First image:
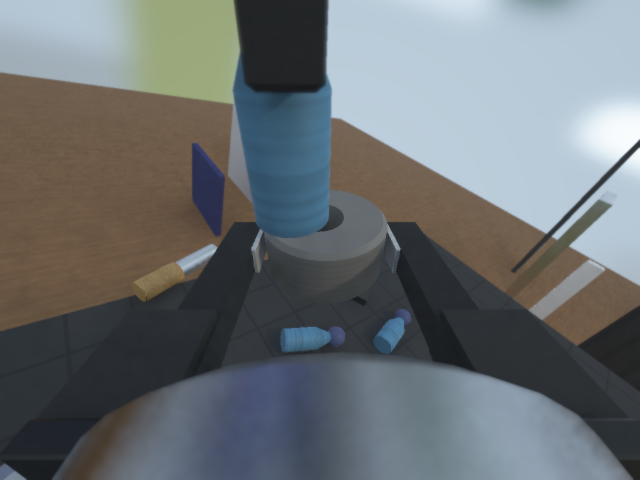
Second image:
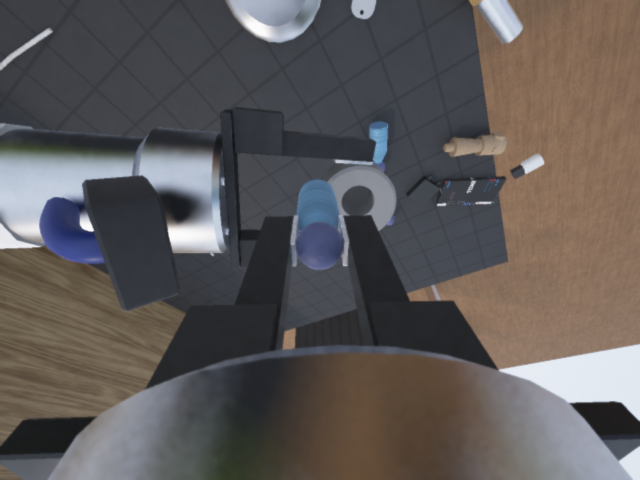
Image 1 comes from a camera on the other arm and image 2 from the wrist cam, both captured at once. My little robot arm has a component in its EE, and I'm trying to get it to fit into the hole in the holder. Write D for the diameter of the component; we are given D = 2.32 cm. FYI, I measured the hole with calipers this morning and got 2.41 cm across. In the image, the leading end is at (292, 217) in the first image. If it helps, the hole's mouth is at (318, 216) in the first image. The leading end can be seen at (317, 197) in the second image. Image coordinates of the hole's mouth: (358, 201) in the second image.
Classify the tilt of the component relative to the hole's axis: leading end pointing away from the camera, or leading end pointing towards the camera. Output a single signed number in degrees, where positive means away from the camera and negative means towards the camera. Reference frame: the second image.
0
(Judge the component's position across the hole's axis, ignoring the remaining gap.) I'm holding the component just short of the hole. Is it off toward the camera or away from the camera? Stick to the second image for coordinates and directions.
It's off toward the camera.
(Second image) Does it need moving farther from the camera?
Yes.
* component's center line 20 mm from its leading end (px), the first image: (288, 155)
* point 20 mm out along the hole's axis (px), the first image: (317, 175)
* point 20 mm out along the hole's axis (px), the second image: (362, 212)
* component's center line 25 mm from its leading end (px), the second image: (317, 212)
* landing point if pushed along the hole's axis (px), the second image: (316, 187)
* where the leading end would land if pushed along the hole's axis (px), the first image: (296, 262)
